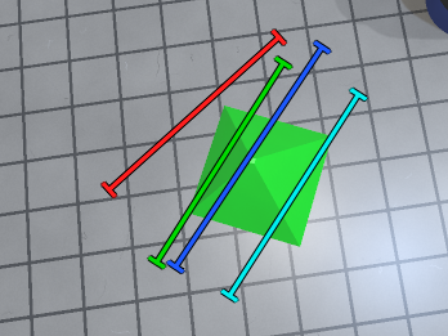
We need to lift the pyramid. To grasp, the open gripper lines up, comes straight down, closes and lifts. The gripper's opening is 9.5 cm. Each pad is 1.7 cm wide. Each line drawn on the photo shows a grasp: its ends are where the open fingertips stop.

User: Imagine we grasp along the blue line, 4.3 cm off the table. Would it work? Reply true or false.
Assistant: false
